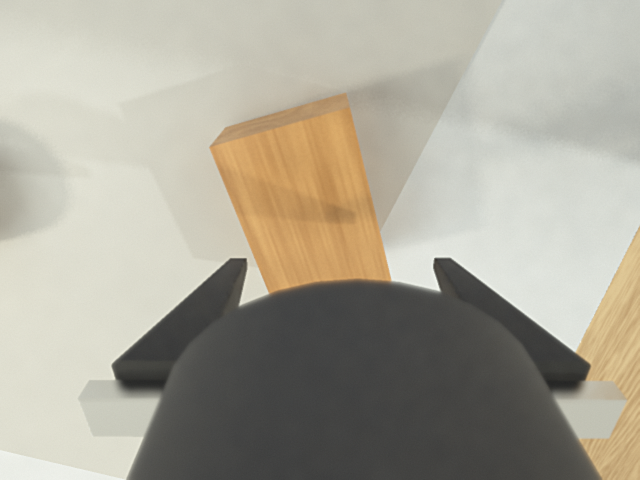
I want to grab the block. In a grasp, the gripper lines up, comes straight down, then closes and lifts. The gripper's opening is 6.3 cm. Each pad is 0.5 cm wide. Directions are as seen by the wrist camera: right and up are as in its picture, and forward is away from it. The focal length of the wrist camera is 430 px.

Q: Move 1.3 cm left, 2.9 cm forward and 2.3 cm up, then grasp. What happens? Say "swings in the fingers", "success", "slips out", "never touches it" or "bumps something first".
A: success

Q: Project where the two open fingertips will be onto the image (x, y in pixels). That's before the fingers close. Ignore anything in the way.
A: (228, 201) and (383, 201)

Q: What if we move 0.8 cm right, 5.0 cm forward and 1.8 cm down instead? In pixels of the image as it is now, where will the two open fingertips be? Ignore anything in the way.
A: (284, 295) and (422, 295)

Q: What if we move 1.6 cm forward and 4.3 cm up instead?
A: (254, 145) and (422, 144)

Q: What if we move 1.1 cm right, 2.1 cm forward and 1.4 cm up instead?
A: (285, 224) and (448, 224)

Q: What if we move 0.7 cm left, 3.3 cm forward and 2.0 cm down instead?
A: (244, 306) and (395, 306)

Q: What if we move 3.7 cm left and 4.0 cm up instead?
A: (138, 143) and (324, 143)

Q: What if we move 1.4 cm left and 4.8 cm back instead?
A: (148, 273) and (426, 273)

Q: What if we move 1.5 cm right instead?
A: (292, 263) and (479, 262)
